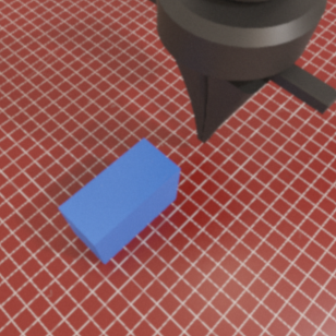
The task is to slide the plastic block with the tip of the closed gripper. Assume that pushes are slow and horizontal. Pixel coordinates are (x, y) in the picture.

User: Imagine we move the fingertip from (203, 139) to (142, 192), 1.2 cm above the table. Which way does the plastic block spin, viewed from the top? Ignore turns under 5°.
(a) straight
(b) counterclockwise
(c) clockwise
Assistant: a
